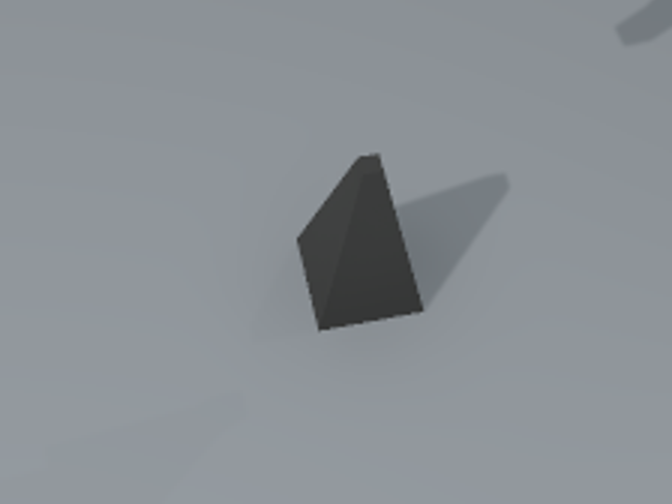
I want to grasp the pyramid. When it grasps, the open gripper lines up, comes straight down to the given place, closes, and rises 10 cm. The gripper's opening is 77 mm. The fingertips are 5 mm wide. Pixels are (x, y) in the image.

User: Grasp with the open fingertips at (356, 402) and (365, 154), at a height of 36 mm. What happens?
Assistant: It's held firmly, and lifts cleanly.
